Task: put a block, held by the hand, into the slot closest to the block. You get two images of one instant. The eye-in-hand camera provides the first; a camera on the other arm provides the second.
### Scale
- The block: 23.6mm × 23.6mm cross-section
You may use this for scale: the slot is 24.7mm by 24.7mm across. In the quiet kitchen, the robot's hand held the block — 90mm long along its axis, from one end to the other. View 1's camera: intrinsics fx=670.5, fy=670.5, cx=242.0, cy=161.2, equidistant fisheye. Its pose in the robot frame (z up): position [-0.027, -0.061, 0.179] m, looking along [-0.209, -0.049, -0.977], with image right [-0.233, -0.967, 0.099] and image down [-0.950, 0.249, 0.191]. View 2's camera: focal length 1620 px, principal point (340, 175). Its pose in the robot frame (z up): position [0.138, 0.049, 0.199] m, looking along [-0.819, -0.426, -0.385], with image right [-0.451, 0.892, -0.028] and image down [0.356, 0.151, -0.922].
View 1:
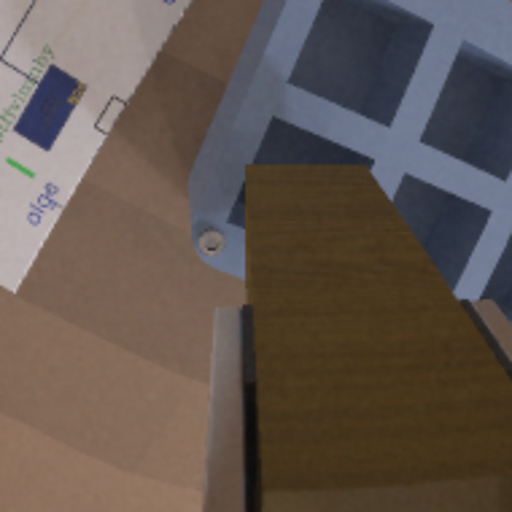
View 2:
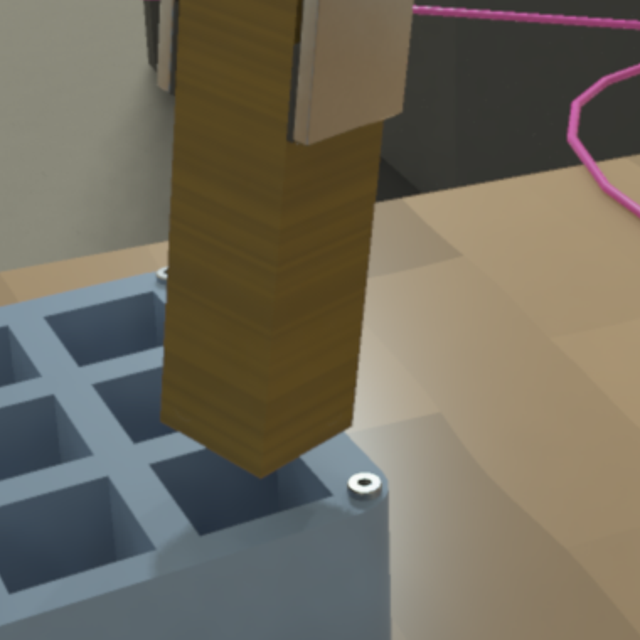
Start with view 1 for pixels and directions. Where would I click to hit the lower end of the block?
(304, 220)
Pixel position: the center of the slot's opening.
(301, 190)
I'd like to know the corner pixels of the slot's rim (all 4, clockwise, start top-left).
(272, 115), (375, 159), (328, 261), (226, 222)
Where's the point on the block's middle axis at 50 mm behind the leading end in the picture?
(340, 349)
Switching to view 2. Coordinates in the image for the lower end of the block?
(256, 424)
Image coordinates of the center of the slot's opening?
(239, 479)
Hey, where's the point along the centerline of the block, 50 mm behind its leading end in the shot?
(276, 157)
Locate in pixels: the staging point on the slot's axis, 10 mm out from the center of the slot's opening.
(236, 430)
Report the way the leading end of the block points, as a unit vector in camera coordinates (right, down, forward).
[-0.08, 0.92, 0.39]
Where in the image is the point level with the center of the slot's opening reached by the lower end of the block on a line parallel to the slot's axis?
(259, 472)
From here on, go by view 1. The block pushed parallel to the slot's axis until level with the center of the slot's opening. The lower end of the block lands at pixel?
(295, 208)
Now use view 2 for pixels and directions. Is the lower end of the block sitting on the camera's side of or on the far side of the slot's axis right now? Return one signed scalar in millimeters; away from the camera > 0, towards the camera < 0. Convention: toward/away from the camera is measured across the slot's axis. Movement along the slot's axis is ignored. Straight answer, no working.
1.8
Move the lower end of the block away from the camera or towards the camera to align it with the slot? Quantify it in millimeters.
towards, 1.8 mm
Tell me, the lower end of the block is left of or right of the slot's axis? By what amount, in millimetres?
right, 3.6 mm
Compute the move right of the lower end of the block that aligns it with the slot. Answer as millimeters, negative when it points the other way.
-3.6
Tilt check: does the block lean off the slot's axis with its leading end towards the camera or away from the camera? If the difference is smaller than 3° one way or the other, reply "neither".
neither
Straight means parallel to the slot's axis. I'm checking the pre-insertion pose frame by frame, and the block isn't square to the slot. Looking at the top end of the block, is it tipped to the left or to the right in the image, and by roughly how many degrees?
To the right, about 6°
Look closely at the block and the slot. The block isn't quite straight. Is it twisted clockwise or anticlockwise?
anticlockwise
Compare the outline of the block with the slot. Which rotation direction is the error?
Counterclockwise
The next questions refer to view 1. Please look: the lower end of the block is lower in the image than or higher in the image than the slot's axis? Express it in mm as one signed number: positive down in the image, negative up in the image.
3.8
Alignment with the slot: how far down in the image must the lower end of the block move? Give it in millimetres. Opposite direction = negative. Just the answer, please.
-3.8
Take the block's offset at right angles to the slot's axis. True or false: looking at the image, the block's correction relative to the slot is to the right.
True
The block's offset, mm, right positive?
-1.3 mm
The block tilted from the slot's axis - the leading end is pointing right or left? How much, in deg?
right, 5°
